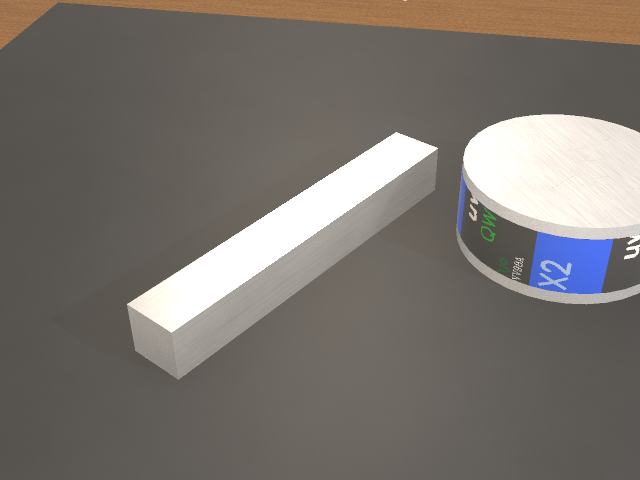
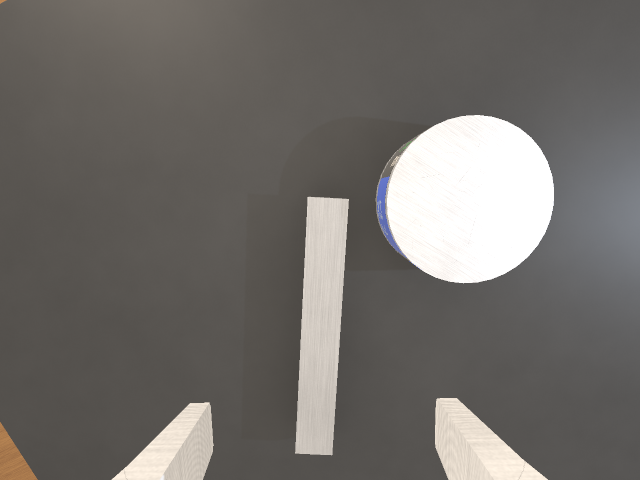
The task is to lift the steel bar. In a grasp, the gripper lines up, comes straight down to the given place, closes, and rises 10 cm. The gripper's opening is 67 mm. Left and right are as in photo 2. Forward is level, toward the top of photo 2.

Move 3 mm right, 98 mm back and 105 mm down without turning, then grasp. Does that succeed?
No
